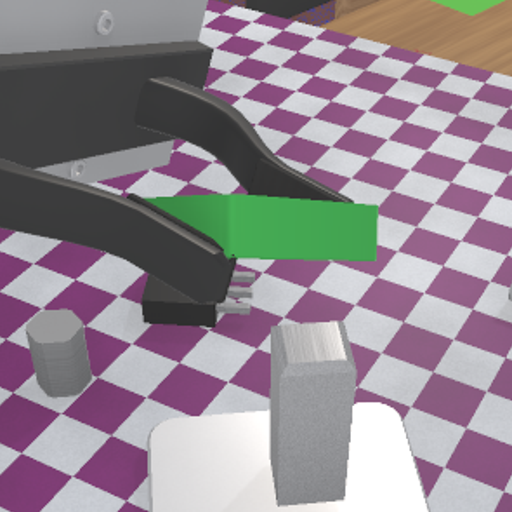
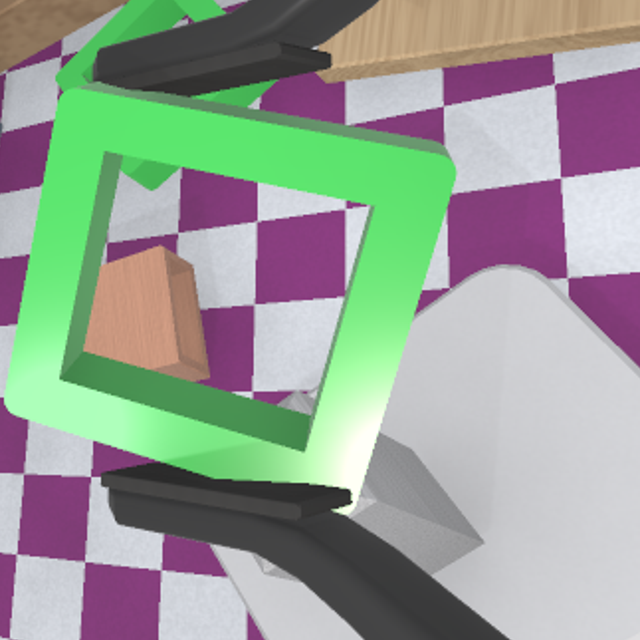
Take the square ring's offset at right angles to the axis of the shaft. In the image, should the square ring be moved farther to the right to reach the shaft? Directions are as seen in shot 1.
Yes
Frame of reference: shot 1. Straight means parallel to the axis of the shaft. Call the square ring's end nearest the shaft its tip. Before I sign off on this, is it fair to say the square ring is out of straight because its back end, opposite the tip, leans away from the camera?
Yes
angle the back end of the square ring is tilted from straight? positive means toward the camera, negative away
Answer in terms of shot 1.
-36°
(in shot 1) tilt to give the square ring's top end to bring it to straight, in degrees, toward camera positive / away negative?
+36°
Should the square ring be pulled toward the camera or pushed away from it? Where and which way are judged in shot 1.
pushed
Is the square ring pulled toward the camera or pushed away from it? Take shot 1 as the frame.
pulled
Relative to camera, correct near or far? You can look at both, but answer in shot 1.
Far
